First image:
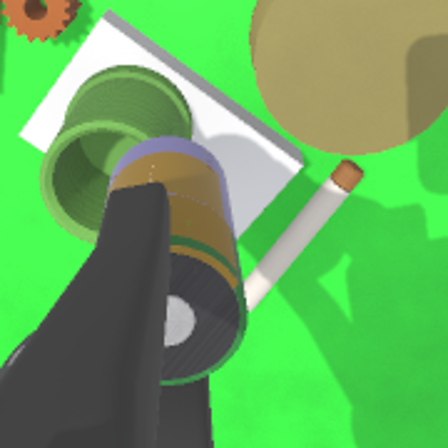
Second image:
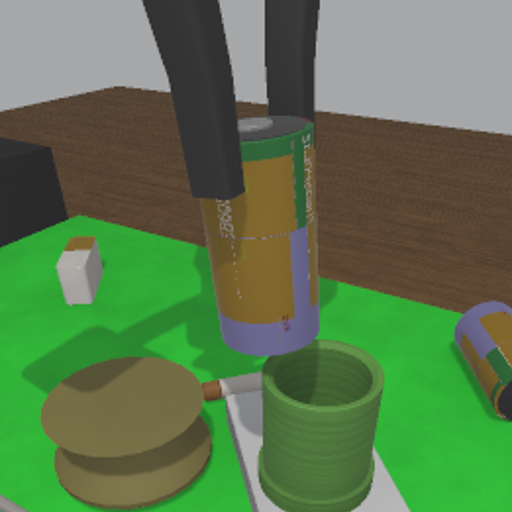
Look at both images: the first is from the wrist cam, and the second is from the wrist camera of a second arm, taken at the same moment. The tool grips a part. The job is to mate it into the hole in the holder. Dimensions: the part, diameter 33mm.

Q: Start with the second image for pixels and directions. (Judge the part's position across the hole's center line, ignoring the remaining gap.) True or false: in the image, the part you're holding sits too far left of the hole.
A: True
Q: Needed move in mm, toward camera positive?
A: 8.0 mm
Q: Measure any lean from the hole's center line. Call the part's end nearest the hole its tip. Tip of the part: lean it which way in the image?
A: Left
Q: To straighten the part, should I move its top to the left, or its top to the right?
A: Top to the right
